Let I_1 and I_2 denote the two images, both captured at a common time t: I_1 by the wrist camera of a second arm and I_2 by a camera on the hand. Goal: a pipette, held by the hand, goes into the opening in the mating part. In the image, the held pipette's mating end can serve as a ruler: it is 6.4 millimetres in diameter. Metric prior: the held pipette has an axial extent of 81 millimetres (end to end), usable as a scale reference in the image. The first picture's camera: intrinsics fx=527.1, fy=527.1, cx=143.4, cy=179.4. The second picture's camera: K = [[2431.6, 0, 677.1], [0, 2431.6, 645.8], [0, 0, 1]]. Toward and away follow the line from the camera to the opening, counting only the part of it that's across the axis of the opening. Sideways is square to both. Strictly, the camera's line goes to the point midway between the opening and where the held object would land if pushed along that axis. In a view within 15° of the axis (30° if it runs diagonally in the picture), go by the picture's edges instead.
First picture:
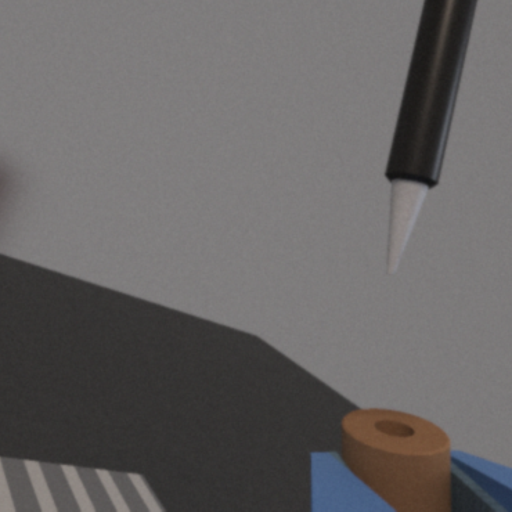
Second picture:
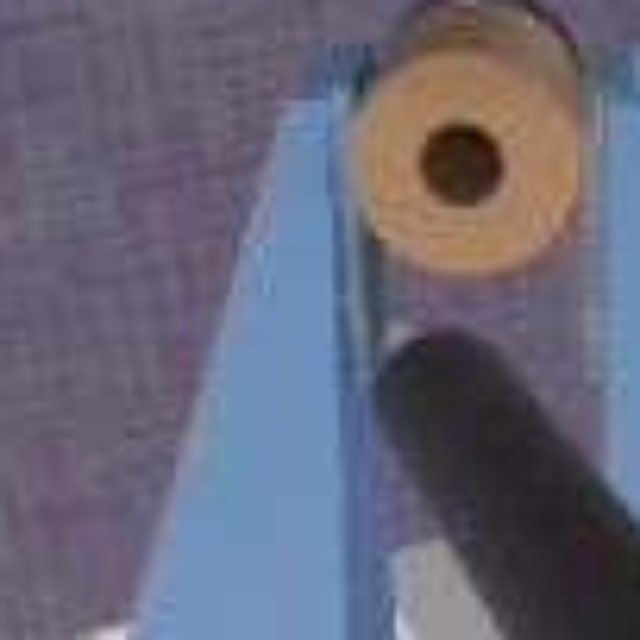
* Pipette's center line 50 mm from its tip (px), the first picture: (444, 27)
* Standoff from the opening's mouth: 30.2 mm
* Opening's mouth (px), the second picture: (461, 164)
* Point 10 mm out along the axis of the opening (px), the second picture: (451, 201)
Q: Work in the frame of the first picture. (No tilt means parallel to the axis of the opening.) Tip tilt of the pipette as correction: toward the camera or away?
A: As correction, the tip should be tilted 13° away from the camera.
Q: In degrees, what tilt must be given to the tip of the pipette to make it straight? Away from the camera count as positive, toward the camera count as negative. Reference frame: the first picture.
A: +13°
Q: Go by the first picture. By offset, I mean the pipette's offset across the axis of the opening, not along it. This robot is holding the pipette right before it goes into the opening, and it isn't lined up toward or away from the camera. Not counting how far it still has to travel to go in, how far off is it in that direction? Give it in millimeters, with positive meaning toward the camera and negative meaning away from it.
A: +4.0 mm
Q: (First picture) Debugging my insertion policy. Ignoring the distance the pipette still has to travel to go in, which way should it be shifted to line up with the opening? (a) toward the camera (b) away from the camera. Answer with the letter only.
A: b
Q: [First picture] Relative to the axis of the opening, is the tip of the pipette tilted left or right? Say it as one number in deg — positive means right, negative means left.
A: -11
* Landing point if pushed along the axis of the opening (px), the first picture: (390, 436)
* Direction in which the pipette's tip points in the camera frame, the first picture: [-0.27, 0.96, -0.12]
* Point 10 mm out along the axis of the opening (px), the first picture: (394, 376)
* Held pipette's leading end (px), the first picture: (389, 274)
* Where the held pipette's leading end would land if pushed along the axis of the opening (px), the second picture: (433, 203)
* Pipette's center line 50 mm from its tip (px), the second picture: (555, 555)
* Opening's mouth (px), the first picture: (394, 428)
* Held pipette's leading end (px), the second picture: (395, 330)
